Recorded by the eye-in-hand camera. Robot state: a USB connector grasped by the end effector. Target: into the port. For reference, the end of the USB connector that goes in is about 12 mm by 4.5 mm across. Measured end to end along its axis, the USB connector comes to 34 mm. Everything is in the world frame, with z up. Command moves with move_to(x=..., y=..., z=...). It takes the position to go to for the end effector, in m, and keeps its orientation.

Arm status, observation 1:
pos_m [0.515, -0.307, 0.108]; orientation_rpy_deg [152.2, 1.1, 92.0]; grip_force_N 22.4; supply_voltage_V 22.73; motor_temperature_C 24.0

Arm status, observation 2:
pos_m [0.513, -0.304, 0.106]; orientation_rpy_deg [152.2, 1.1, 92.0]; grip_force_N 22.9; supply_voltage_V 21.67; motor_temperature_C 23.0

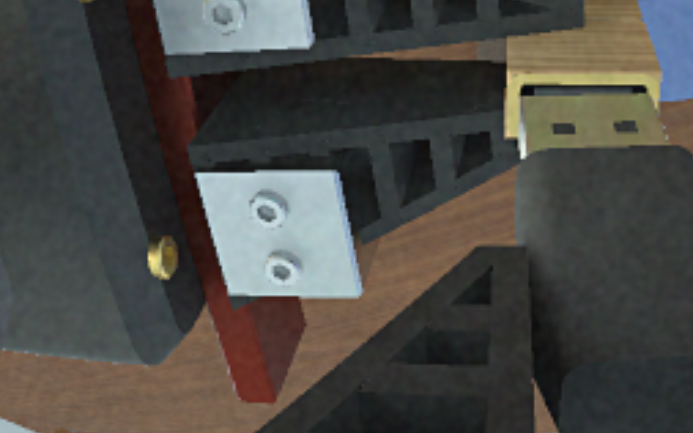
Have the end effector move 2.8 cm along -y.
move_to(x=0.513, y=-0.332, z=0.106)
